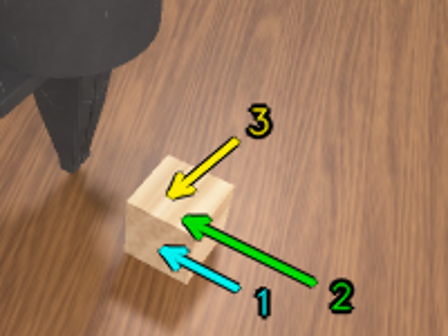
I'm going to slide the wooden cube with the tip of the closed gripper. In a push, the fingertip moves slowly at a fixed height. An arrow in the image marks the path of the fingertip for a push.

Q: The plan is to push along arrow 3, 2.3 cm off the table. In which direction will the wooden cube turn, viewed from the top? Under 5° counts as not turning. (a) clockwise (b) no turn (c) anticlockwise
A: c
